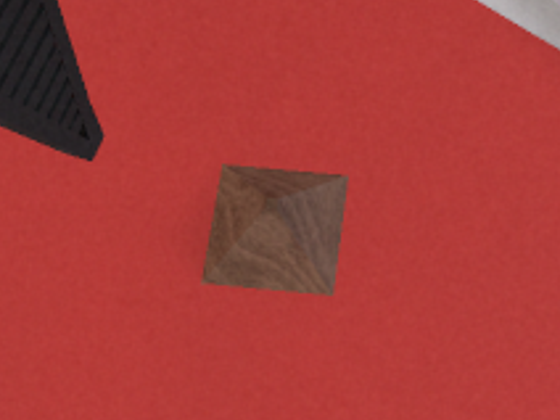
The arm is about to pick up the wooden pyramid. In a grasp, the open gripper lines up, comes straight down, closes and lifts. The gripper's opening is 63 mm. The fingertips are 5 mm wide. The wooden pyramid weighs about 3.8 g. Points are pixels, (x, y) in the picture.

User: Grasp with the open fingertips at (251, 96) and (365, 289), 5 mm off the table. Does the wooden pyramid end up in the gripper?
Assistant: No
